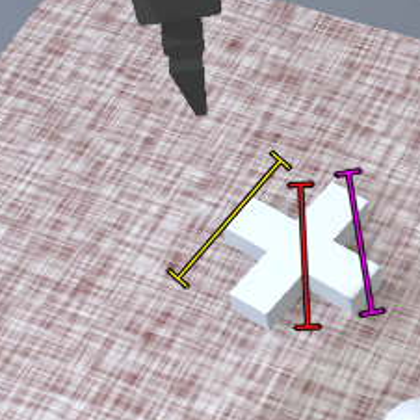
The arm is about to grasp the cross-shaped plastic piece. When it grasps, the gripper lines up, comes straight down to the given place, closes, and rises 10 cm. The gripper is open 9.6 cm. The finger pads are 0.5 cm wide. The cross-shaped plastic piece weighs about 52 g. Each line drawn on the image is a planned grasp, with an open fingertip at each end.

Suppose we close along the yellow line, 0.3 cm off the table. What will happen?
The fingers miss it, and close on air.
